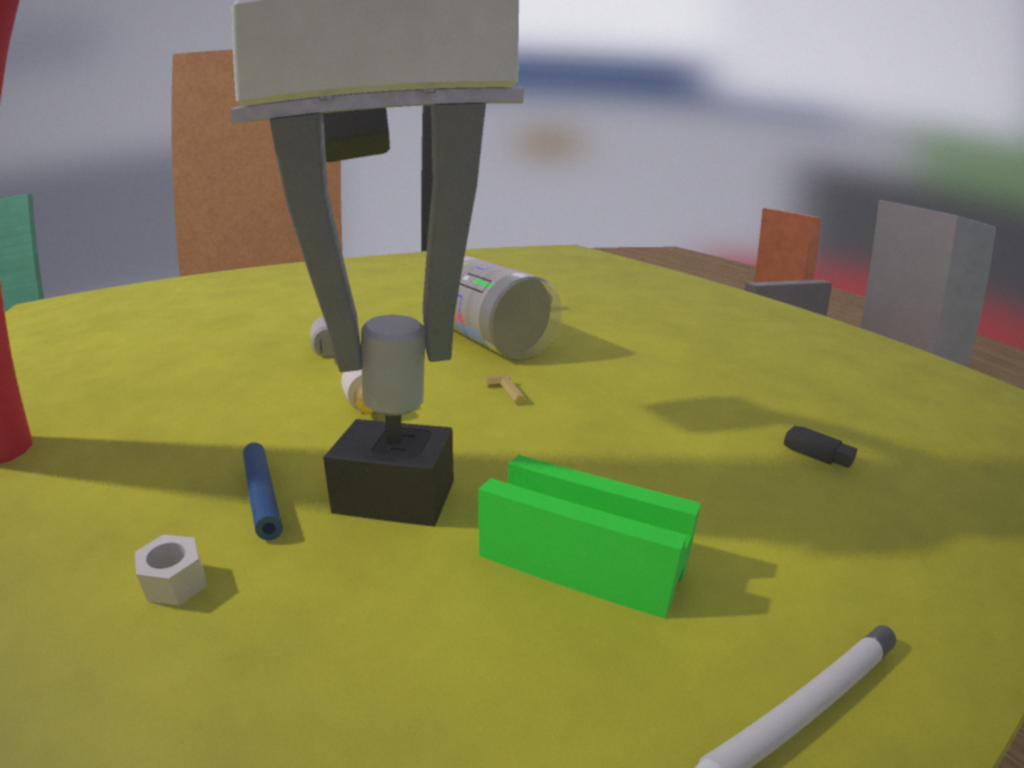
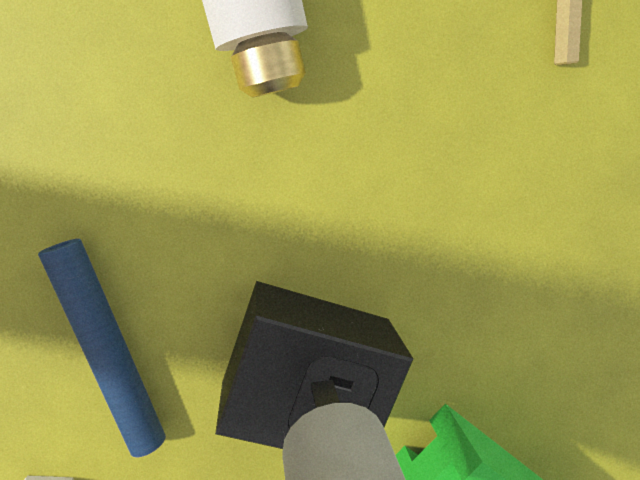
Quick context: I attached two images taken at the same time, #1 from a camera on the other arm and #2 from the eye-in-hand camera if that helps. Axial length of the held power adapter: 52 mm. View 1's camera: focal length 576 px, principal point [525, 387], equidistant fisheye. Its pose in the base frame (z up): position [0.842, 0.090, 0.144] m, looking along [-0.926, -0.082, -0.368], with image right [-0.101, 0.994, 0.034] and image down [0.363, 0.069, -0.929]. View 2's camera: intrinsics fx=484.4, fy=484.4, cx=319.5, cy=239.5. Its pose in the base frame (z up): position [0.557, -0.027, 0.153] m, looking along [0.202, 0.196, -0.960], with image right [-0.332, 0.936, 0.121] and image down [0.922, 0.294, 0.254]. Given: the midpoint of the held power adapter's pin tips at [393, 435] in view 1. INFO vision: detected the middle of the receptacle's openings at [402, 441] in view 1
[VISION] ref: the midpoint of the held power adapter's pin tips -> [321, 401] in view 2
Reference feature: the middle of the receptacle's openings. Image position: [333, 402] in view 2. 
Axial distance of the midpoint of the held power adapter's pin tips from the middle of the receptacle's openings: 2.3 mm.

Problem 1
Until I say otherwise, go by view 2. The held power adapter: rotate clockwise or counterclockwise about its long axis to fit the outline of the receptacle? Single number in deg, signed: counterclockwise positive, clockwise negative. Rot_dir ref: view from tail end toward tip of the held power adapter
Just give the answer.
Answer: -21
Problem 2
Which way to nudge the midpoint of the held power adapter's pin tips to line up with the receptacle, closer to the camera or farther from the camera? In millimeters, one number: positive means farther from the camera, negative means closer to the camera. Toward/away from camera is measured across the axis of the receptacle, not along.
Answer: 2.8
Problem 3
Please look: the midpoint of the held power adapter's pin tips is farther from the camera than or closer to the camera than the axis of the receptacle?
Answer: closer
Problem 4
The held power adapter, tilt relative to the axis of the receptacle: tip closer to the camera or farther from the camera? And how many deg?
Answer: 5° closer
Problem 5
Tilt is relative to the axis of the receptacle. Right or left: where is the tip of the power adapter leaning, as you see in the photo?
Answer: left
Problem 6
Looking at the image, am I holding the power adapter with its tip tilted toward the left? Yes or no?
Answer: Yes
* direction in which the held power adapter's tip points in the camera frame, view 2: [-0.17, -0.33, 0.93]
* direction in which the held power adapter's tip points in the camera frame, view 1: [-0.10, 0.90, 0.43]
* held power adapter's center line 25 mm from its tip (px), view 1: [392, 384]
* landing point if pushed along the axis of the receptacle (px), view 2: [320, 396]
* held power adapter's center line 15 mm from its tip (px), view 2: [331, 438]
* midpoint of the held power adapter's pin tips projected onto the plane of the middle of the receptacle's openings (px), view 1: [393, 440]
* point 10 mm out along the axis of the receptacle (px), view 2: [338, 423]
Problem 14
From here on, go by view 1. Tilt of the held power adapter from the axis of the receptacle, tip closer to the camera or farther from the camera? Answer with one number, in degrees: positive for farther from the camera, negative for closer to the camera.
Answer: 5
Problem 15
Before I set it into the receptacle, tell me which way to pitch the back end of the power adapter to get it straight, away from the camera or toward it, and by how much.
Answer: Away from the camera by 5°
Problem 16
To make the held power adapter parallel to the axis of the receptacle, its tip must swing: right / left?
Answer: right
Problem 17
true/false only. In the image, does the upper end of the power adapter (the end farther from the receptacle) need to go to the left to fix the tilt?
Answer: true
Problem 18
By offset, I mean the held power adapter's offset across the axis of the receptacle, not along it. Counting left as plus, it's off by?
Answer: 3.8 mm
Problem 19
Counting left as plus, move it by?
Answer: -3.8 mm
